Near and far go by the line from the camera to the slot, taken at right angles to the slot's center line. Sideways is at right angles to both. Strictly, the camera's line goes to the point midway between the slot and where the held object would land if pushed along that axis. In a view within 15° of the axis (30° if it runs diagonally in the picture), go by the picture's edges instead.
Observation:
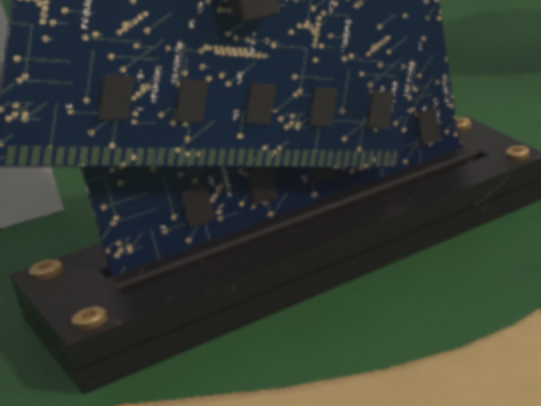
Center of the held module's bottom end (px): (221, 166)
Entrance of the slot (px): (321, 213)
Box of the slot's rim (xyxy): [117, 151, 485, 292]
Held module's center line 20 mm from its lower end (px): (235, 74)
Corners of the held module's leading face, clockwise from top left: (1, 164), (389, 165), (392, 167), (3, 166)
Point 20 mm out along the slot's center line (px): (305, 134)
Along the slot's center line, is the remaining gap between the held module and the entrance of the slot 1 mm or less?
No
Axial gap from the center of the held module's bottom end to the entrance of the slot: 18.4 mm
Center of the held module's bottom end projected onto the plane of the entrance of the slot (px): (239, 241)
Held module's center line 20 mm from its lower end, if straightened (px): (201, 79)
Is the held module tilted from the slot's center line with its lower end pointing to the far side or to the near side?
Near side
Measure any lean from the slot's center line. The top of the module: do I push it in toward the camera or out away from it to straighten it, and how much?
In toward the camera, 9 degrees
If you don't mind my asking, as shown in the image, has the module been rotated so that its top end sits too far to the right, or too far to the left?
Its top end sits 19° too far to the right.
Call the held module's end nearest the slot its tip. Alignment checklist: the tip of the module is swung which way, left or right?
left
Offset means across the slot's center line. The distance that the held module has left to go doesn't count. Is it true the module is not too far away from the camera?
Yes
